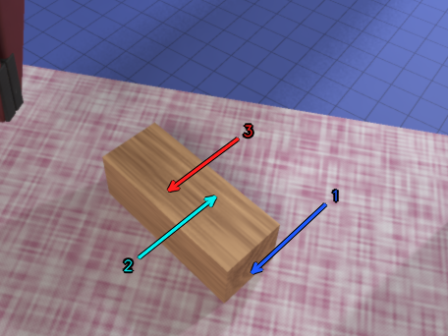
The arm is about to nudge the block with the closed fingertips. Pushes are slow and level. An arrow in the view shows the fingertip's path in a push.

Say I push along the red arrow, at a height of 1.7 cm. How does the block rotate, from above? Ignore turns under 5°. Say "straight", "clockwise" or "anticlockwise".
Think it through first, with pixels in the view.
The push goes from (237, 139) to (169, 189).
In the view, it goes mostly left.
The center of mass is at (187, 207).
The push's line passes above the center of mass.
Pushing left, above the center of mass, turns it counterclockwise.
Answer: anticlockwise
